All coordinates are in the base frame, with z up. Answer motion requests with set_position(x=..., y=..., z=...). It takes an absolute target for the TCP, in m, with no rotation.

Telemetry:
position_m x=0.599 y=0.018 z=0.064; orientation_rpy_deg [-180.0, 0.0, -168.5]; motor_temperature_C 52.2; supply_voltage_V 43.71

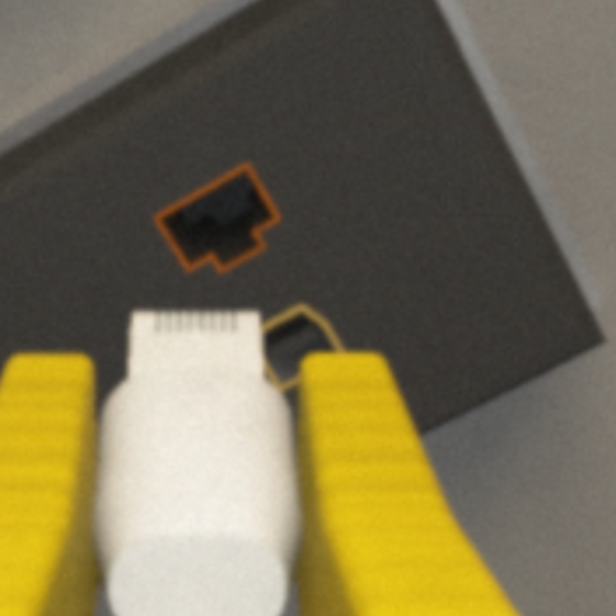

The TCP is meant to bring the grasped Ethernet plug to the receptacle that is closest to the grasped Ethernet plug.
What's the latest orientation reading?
[-180.0, 0.0, -168.5]
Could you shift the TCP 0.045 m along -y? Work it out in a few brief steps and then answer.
Now at x=0.599 y=0.018 z=0.064
Move by x=0.000 y=-0.045 z=0.000
x: 0.599 + 0.000 = 0.599
y: 0.018 - 0.045 = -0.027
z: 0.064 + 0.000 = 0.064
So: set_position(x=0.599, y=-0.027, z=0.064)
